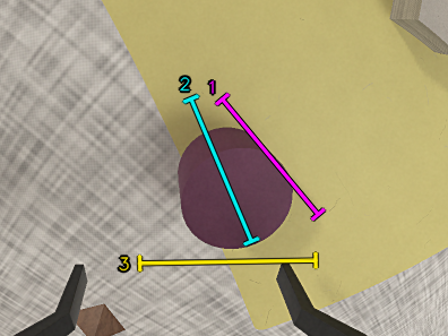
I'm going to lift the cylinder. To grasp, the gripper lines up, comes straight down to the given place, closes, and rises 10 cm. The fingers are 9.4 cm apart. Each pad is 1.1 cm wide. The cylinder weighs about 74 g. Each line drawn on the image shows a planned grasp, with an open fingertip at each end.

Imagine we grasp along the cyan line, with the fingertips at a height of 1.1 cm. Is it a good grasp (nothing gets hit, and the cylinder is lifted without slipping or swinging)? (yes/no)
yes
